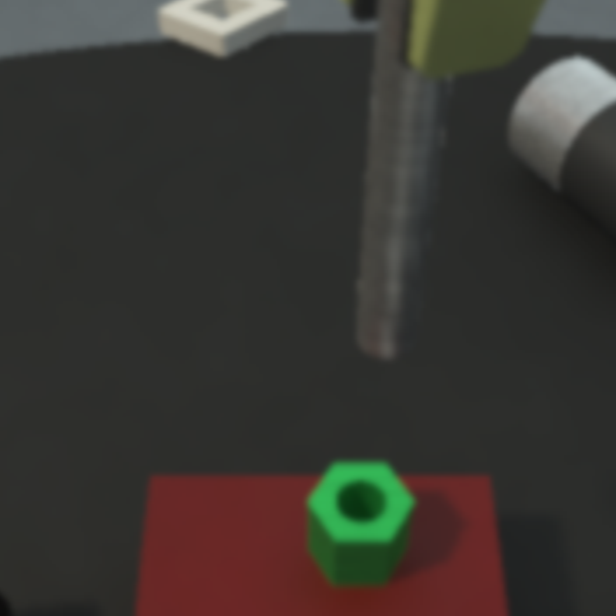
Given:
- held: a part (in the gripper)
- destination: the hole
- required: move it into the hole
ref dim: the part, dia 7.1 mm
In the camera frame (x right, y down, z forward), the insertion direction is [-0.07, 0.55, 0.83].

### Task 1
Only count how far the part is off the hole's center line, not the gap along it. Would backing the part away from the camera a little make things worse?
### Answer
Yes
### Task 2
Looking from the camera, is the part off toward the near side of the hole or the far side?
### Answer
Far side
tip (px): (386, 336)
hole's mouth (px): (361, 501)
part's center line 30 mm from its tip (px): (407, 119)
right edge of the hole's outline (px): (387, 503)
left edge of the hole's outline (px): (335, 499)
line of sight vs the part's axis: 45°
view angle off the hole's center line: 35°
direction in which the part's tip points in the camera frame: [-0.07, 0.55, 0.83]
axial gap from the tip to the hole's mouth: 31 mm
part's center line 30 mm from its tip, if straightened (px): (407, 119)
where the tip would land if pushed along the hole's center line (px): (372, 487)
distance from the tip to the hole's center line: 3 mm
